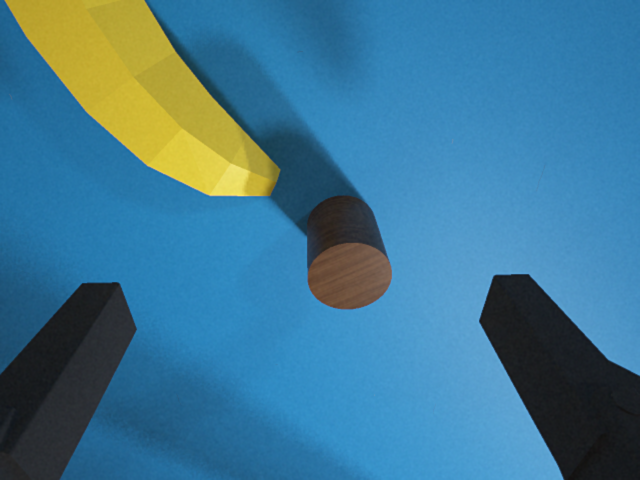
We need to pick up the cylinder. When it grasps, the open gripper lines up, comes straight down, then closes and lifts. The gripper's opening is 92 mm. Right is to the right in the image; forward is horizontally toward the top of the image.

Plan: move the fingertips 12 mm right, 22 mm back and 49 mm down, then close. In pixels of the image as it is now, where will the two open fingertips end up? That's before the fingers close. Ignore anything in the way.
[224, 263] and [452, 259]

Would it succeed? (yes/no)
yes
